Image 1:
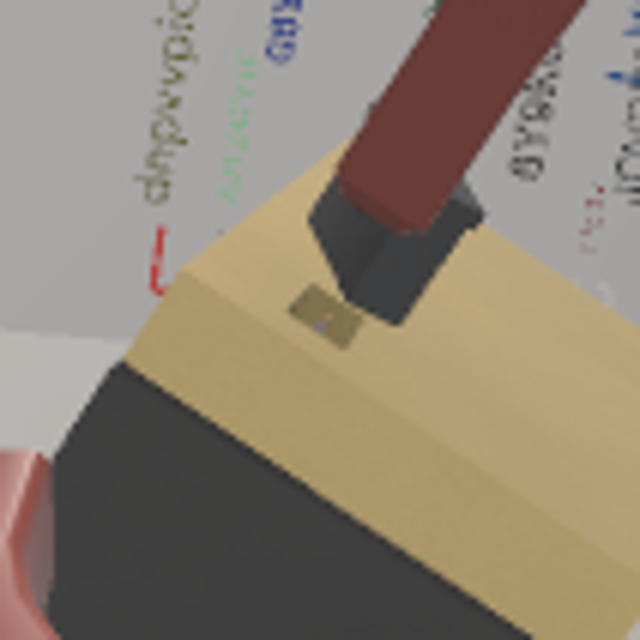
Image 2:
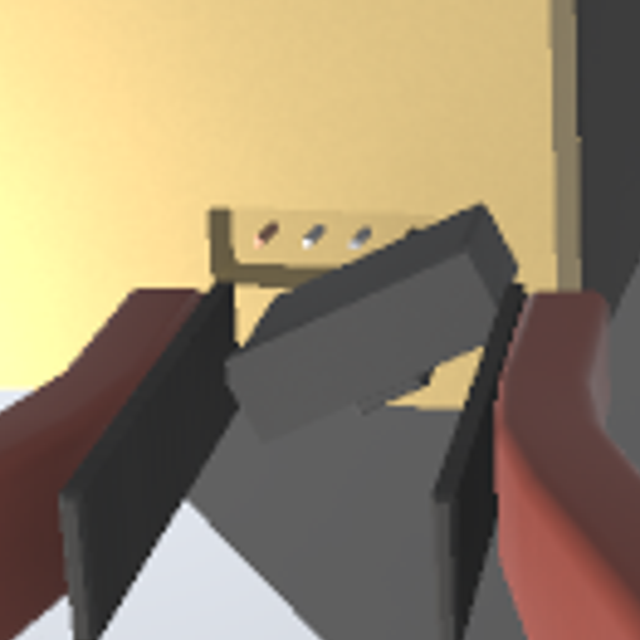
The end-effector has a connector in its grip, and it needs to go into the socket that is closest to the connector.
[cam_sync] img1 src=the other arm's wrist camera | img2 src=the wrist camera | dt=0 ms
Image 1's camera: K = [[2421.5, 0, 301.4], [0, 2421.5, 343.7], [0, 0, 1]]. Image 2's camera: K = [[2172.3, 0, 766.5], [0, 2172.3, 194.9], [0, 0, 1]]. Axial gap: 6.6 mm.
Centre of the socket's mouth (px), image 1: (327, 315)
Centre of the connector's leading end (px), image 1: (351, 272)
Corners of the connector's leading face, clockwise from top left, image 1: (304, 217), (357, 244), (401, 330), (344, 303)
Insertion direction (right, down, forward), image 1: [-0.54, 0.81, 0.22]
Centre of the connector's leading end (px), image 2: (395, 284)
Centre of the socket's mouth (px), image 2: (325, 250)
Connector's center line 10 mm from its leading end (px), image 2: (373, 328)
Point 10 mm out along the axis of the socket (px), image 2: (288, 290)
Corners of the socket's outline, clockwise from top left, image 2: (206, 206), (440, 214), (443, 294), (212, 285)
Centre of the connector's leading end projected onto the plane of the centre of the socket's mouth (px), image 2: (416, 257)
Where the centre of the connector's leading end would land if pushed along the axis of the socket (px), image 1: (315, 326)
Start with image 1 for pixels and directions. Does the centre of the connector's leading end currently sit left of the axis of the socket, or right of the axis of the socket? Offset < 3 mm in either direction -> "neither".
neither
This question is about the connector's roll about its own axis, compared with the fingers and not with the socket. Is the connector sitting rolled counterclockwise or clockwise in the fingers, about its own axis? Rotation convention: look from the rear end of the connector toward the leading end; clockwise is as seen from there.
Counterclockwise
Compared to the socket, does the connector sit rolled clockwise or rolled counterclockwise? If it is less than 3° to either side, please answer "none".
Counterclockwise
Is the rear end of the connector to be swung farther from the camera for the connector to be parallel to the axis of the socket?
Yes
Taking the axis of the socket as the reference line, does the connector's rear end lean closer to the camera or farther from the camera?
Closer
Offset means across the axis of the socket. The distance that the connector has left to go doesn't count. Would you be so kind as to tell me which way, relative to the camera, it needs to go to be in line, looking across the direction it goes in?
Away from the camera
